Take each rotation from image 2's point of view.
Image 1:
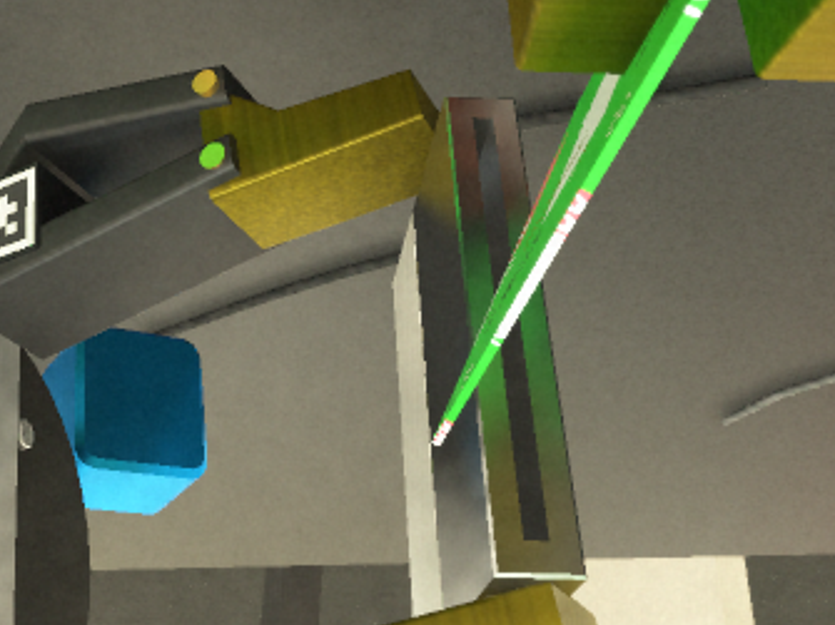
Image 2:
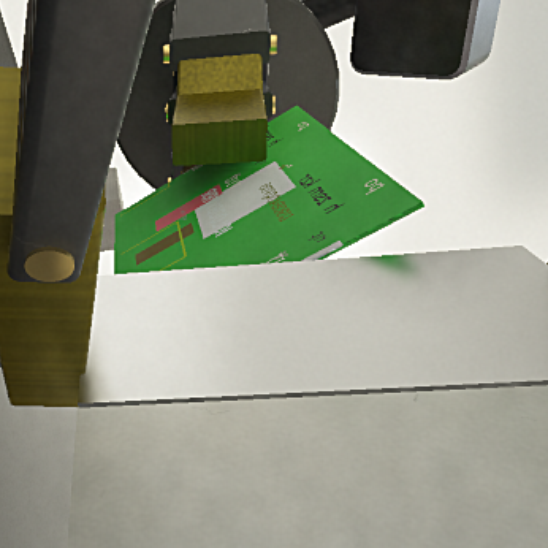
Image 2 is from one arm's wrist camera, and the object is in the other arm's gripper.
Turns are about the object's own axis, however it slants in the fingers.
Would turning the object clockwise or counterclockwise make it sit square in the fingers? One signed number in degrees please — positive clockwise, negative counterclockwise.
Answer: 27.5
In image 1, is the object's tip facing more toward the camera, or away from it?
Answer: Away
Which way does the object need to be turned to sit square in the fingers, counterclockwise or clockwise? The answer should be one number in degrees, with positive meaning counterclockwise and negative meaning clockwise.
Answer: -27.5
